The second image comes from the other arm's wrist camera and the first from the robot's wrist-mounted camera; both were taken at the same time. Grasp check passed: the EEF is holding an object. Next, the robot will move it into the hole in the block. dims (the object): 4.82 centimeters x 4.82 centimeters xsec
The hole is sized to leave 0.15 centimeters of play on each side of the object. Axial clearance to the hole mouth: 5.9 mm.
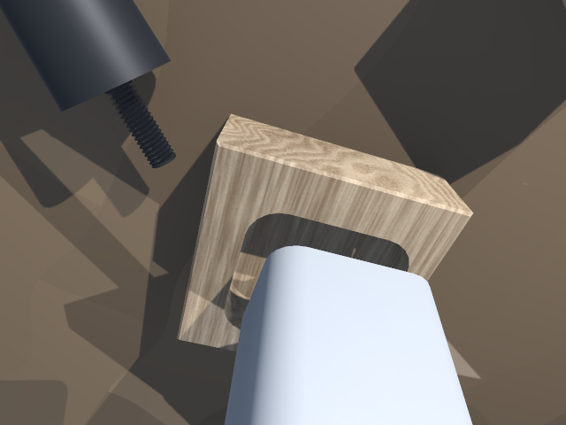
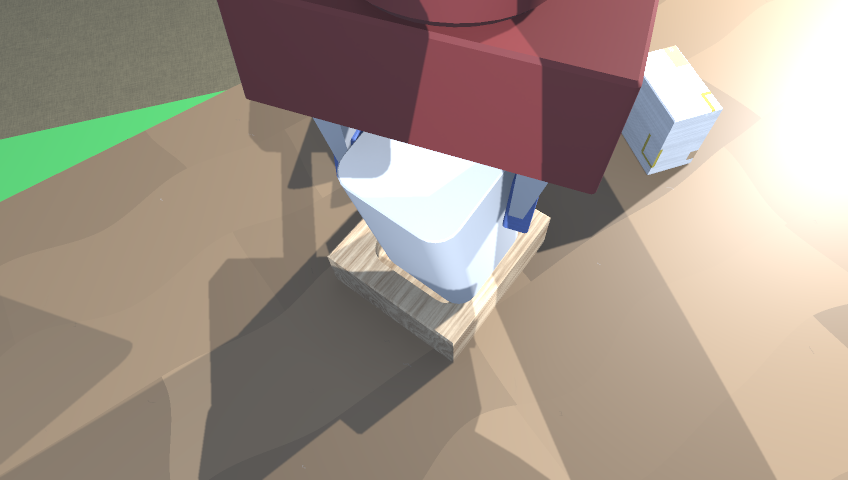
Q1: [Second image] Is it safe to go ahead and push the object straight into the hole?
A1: Not yet. Swing the object's tail end 6° right and 9° farther from the camera, pivoting on its tip. Move the object 4.1 mm left and 2.9 mm farther from the camera. Then slide it straight in.

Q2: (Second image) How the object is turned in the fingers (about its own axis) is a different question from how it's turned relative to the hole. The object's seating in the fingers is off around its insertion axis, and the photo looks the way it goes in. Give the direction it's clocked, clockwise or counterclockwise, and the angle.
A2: clockwise, 18°

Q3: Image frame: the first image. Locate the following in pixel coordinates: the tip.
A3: (328, 307)

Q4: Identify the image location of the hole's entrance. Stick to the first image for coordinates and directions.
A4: (311, 290)

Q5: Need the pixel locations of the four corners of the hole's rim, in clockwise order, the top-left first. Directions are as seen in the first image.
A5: (253, 204), (422, 248), (355, 355), (218, 325)

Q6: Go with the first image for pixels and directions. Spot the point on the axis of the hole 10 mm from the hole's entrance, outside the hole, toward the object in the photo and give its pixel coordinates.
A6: (313, 314)

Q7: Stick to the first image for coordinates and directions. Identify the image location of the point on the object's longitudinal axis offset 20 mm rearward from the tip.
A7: (331, 372)

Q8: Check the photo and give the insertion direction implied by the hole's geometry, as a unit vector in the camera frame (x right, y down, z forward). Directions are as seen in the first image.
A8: [0.02, -0.52, 0.85]

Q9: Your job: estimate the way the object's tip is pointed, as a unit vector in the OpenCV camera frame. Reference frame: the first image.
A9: [0.06, -0.66, 0.75]

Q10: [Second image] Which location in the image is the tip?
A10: (451, 239)

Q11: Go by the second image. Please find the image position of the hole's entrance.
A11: (442, 240)

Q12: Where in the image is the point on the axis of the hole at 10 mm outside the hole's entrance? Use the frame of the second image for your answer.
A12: (442, 230)

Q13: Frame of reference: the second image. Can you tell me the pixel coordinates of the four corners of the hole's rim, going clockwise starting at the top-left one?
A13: (432, 177), (519, 230), (454, 312), (365, 251)

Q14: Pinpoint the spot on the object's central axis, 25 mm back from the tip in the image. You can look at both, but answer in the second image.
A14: (445, 219)

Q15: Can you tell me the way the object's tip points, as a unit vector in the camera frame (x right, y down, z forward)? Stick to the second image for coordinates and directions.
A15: [0.15, 0.34, 0.93]

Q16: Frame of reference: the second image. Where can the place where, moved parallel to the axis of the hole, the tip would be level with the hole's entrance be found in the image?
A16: (451, 245)

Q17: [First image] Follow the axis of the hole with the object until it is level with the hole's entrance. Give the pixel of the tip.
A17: (326, 293)

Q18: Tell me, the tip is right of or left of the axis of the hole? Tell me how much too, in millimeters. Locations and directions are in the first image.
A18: 4.7 mm right
